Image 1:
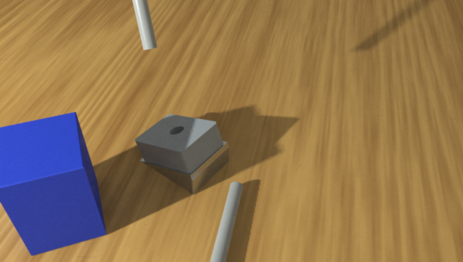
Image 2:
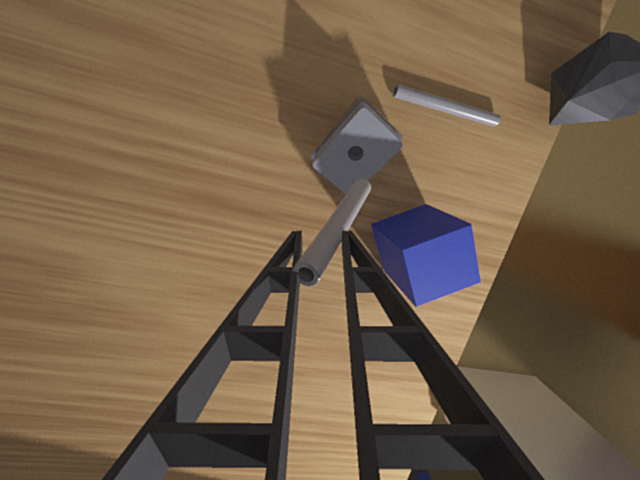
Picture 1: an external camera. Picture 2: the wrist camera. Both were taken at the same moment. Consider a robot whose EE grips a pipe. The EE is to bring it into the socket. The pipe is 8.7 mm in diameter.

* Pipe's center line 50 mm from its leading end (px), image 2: (335, 228)
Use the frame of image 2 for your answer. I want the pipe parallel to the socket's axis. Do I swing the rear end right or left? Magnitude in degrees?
Right, 13.4°
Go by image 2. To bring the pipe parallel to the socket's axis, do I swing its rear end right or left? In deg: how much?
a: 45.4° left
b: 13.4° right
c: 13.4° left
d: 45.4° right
b
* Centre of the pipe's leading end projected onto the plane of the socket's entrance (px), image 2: (358, 147)
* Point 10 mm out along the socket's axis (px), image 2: (356, 158)
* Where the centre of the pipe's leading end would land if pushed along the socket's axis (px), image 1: (182, 129)
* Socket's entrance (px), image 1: (176, 130)
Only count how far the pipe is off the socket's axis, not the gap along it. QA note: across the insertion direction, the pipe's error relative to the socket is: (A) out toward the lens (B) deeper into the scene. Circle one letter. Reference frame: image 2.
A
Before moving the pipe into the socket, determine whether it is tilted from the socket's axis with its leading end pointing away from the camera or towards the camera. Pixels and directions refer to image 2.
Away
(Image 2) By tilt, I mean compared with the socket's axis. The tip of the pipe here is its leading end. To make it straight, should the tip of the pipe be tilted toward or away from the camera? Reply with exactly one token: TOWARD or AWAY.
TOWARD
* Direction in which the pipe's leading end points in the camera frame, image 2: [0.32, -0.45, 0.83]
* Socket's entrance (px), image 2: (355, 153)
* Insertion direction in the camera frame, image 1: [0.27, 0.83, 0.48]
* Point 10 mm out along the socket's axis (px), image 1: (171, 118)
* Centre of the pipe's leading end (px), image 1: (150, 48)
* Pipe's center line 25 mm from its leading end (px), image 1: (141, 7)
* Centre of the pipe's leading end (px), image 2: (362, 186)
